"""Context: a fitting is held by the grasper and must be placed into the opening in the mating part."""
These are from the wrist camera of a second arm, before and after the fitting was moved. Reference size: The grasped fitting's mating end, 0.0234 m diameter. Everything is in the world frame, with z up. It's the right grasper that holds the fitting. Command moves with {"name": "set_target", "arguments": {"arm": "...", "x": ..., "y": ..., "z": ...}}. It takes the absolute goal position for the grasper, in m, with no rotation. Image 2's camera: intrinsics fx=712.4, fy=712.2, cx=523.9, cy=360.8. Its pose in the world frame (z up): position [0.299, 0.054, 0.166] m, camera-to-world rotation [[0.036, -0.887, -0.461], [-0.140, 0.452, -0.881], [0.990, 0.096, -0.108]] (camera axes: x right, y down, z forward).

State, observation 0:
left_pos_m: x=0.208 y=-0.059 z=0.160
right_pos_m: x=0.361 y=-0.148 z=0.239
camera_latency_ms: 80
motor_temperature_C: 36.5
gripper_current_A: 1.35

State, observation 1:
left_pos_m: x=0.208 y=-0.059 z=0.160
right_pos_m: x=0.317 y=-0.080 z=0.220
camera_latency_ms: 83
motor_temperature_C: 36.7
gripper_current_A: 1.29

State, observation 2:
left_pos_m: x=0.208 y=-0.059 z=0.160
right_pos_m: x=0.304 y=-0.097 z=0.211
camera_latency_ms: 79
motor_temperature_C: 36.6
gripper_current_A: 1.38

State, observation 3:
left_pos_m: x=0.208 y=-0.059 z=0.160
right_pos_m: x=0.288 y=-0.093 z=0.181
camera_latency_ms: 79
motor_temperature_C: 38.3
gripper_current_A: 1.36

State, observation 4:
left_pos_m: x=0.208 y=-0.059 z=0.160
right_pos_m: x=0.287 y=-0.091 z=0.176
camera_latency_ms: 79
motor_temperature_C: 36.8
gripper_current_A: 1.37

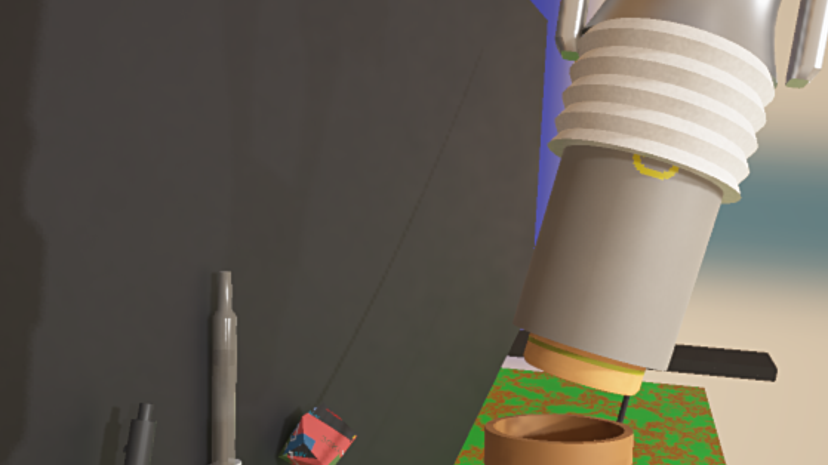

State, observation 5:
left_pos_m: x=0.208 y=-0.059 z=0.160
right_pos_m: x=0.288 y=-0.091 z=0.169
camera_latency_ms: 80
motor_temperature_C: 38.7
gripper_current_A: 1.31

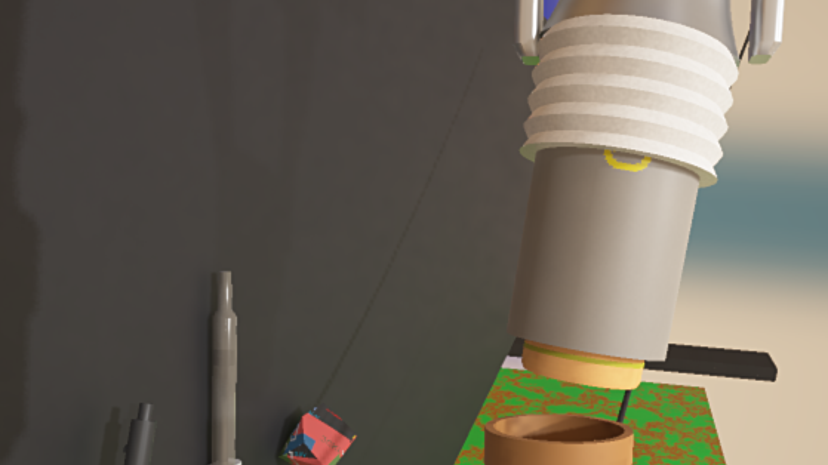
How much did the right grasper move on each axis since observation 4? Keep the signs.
x=0.001 y=0.000 z=-0.007
